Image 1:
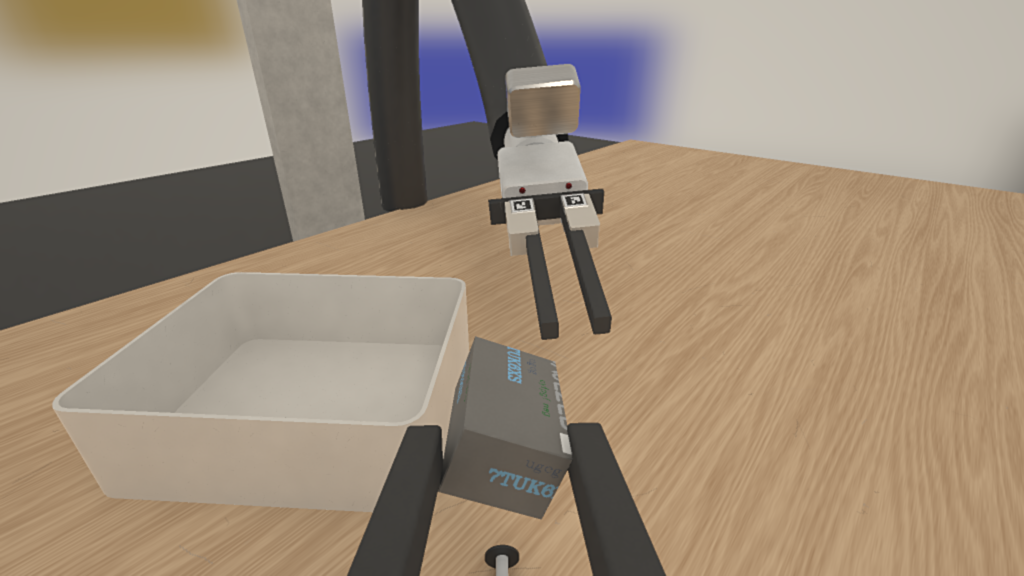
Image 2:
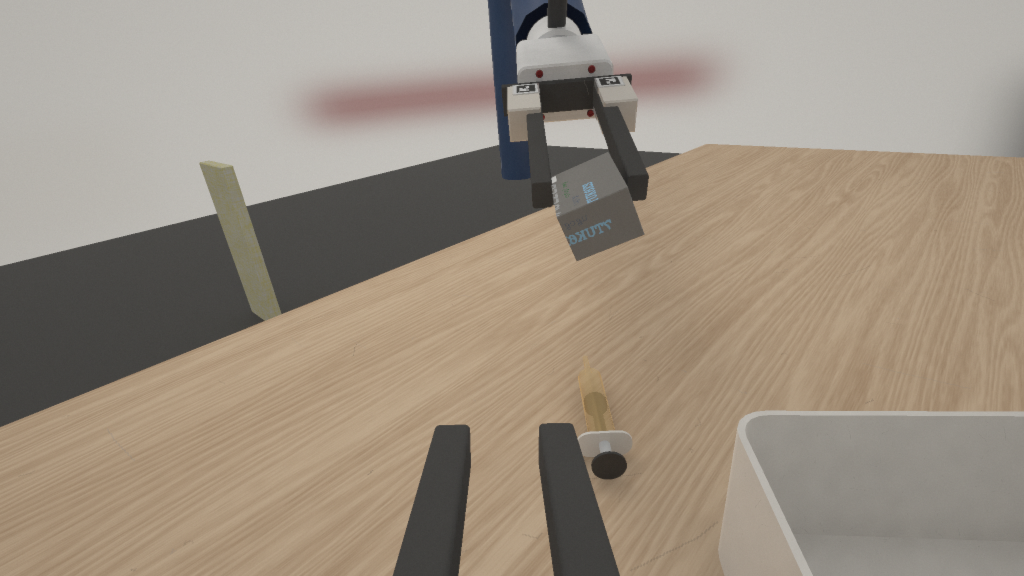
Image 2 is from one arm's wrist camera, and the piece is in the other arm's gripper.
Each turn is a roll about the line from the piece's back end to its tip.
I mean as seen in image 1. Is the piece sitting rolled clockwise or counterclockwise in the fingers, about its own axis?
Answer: Clockwise
